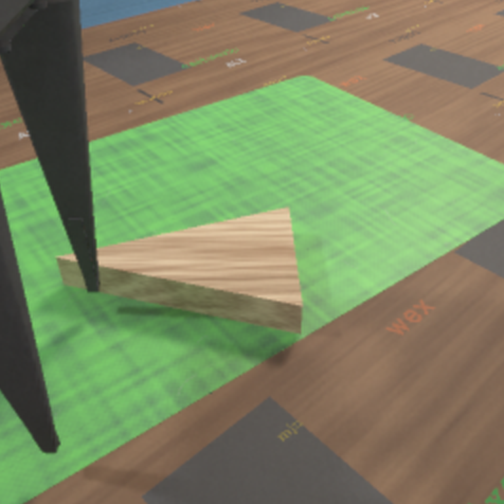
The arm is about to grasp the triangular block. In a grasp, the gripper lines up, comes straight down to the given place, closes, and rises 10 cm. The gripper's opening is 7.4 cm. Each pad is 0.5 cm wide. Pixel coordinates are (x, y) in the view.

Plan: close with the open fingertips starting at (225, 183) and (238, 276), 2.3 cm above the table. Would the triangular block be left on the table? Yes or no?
Yes
